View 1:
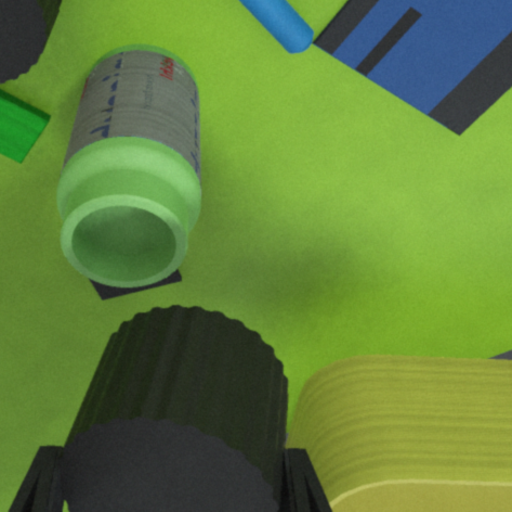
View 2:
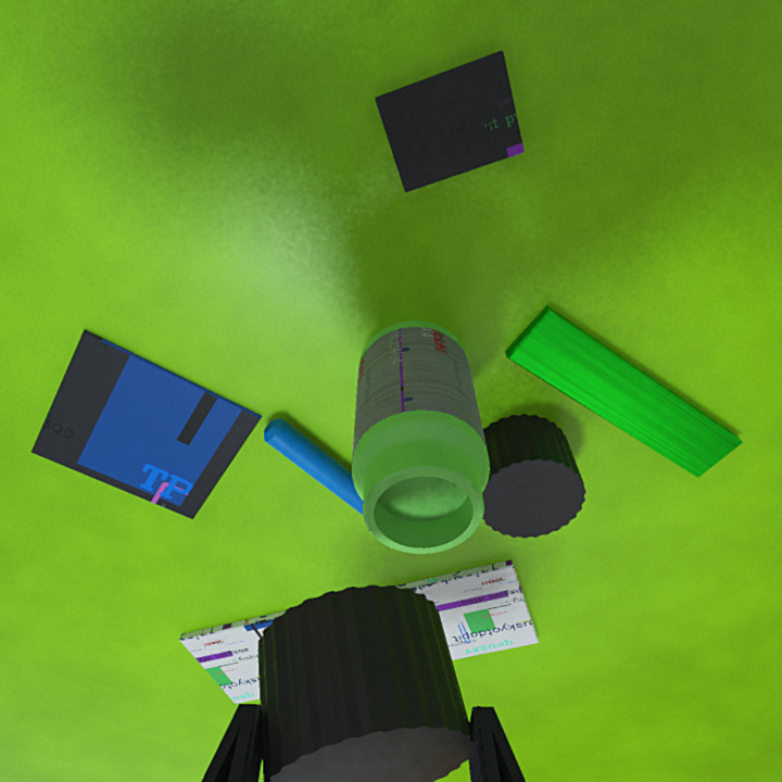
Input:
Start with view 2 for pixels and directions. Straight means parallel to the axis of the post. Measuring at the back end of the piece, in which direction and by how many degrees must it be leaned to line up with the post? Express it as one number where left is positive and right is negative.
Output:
+11°
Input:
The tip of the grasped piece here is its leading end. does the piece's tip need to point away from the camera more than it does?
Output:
yes
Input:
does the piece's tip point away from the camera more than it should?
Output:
no
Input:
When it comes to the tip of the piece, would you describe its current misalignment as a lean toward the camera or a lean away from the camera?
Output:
Toward
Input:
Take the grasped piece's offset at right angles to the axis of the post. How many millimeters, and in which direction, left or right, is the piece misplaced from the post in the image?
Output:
15.4 mm, left
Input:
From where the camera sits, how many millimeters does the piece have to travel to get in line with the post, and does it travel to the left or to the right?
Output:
15.4 mm, to the right
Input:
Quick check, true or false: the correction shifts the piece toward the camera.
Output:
False
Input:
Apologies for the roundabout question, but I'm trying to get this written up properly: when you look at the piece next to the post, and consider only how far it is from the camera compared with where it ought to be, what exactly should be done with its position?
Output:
Move it farther from the camera
